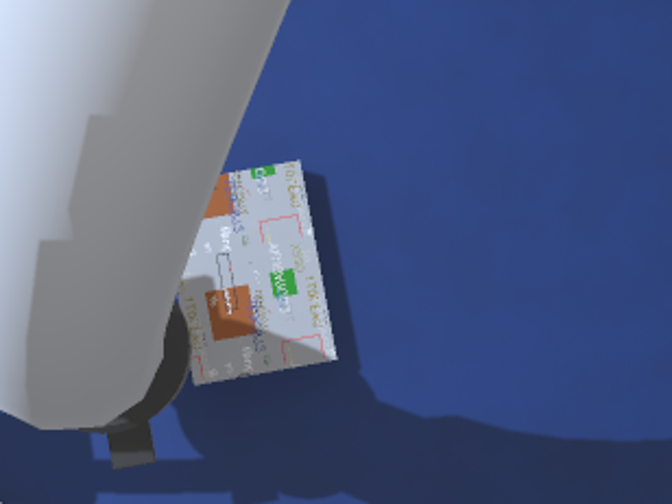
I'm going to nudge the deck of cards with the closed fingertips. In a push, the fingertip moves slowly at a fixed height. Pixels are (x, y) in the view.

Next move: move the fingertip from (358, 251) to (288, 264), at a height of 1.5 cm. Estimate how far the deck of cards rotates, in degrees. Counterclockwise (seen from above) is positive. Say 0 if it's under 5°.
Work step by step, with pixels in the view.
In the view, it goes mostly left.
The center of mass is at (246, 274).
The push's line passes through the center of mass.
Pushing left, through the center of mass, slides it with almost no turn.
Answer: 0
